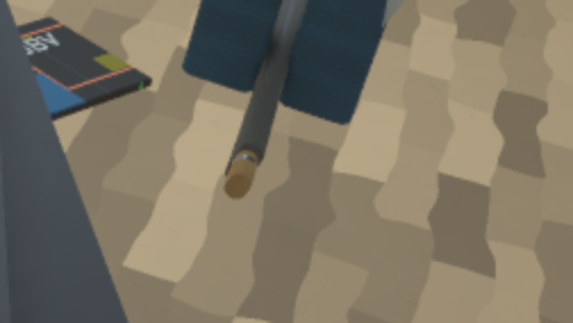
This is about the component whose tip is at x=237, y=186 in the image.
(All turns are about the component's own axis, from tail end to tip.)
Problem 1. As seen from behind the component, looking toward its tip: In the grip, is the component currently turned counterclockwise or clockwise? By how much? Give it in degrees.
13° counterclockwise
